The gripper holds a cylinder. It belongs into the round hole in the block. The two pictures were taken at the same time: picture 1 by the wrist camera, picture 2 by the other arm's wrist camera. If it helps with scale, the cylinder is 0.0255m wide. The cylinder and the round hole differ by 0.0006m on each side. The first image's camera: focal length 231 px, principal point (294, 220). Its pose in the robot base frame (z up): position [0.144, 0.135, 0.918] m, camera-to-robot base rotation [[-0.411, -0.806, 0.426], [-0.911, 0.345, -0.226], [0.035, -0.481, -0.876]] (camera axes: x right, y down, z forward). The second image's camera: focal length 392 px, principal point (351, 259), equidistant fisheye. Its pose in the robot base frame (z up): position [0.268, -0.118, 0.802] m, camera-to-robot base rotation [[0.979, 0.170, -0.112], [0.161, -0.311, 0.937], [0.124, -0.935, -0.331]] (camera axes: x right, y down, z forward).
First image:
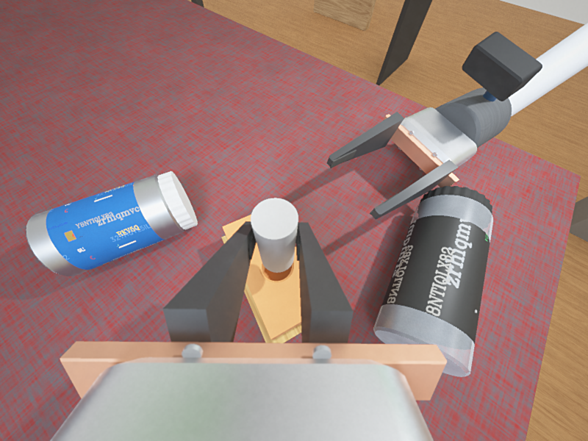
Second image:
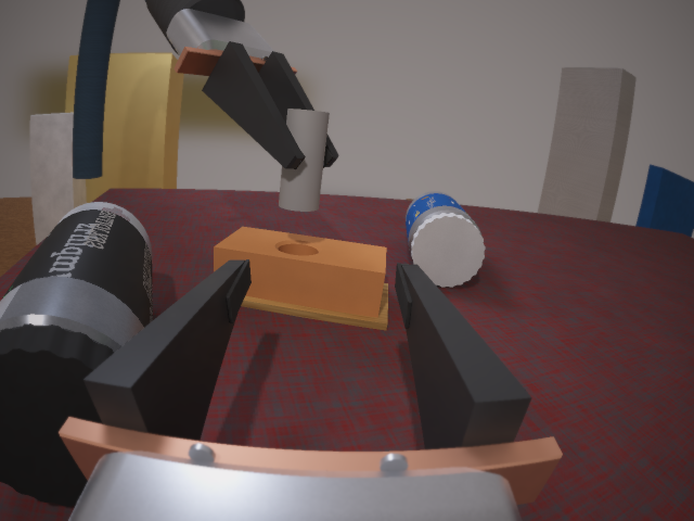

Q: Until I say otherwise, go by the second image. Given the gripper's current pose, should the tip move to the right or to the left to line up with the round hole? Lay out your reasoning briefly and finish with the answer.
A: Tip at (298, 206), round hole at (298, 247)
Gap along the axis ≈ 27.1 mm
Pushed straight in, it lands at (295, 247)
Its miss has a component of 3.5 px to the left
Scale that way ≈ 1.53 px/mm
Offset = 3.5 / 1.53 = 2.3 mm
Answer: Right
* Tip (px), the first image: (277, 256)
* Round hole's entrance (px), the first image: (276, 265)
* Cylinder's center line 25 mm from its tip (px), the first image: (276, 243)
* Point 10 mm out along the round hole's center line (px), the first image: (276, 261)
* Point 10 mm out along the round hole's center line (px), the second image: (299, 232)
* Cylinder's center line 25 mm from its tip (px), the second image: (302, 167)
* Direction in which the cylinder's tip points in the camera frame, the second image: [-0.12, 0.94, 0.33]
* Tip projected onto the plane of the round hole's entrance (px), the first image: (278, 266)
